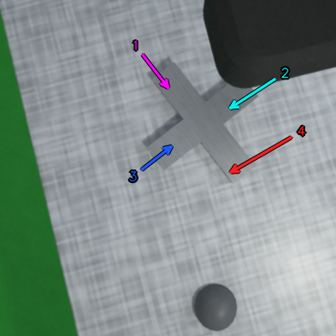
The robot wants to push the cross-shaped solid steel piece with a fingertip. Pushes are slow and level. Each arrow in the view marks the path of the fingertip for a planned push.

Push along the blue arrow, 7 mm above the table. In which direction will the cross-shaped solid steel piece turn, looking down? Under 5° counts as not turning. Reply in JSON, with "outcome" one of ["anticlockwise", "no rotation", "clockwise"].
{"outcome": "no rotation"}
